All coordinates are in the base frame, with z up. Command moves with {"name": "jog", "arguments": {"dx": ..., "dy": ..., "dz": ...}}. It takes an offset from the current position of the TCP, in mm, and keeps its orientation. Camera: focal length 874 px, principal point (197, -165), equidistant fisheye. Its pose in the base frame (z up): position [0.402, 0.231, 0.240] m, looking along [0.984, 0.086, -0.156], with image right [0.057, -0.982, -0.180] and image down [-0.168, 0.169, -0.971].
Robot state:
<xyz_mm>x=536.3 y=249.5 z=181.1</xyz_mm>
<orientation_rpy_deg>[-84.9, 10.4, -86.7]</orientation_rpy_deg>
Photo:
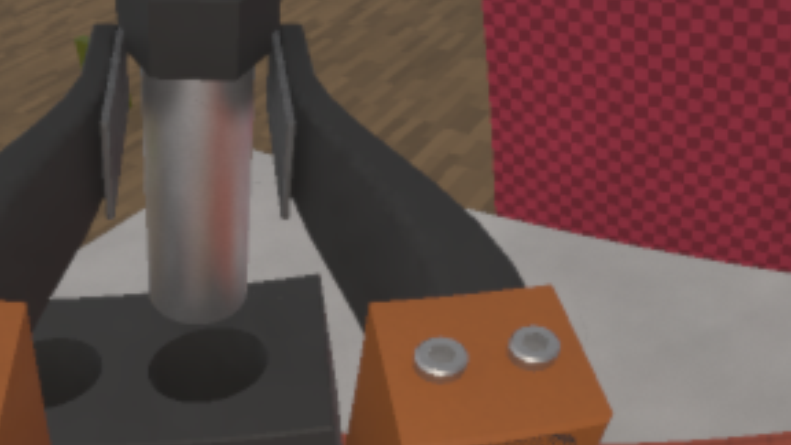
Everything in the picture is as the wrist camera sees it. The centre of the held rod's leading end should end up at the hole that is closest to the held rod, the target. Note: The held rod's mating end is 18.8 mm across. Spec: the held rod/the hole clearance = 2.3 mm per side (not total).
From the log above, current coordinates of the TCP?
x=536.3 y=249.5 z=181.1
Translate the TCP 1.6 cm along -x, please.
{"name": "jog", "arguments": {"dx": -16.0, "dy": 0.0, "dz": 0.0}}
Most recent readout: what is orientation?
[-84.9, 10.4, -86.7]
